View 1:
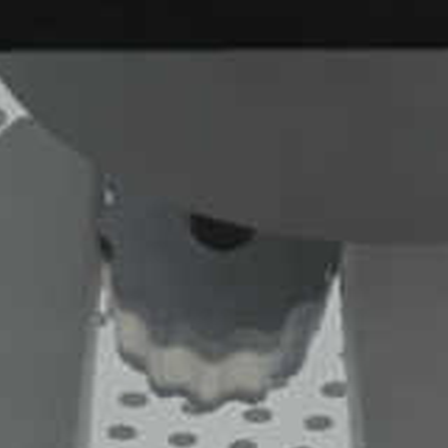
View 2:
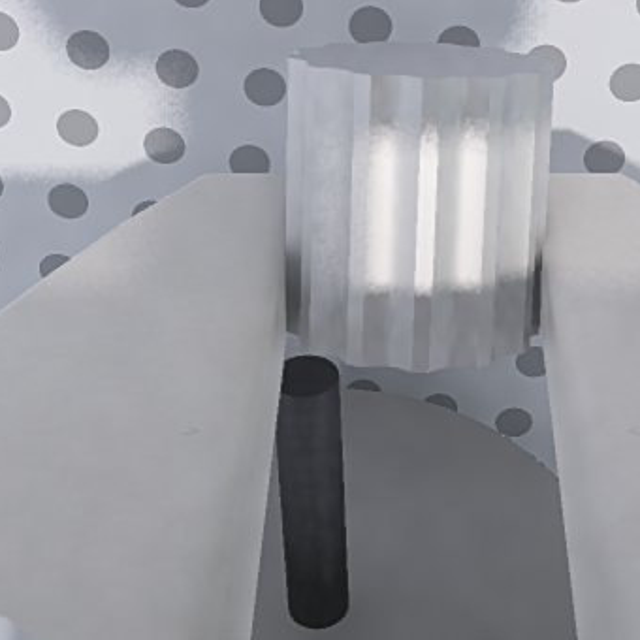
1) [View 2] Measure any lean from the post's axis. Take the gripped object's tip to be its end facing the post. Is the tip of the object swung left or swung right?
It's swung left.
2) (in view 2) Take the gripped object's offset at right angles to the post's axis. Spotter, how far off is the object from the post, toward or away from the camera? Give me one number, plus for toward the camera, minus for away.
-1.0 mm
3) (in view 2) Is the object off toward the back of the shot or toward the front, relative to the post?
Toward the back
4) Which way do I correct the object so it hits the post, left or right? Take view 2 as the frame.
left
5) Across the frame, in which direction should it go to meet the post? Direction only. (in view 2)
left
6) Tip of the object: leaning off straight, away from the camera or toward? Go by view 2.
Toward
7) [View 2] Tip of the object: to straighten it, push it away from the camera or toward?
Away
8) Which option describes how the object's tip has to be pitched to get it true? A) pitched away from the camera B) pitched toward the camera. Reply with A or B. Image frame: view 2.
A
